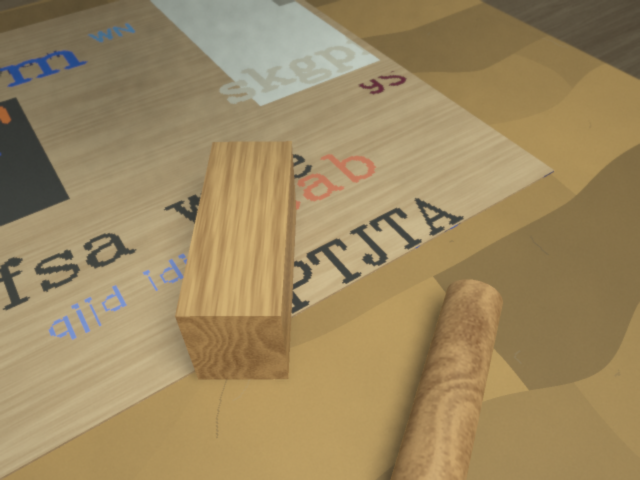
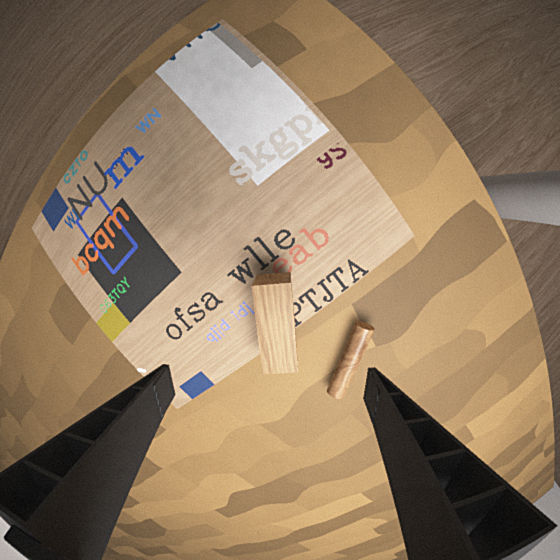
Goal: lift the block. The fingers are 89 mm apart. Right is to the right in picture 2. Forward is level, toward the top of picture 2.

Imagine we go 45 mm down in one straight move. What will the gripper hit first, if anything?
Nothing
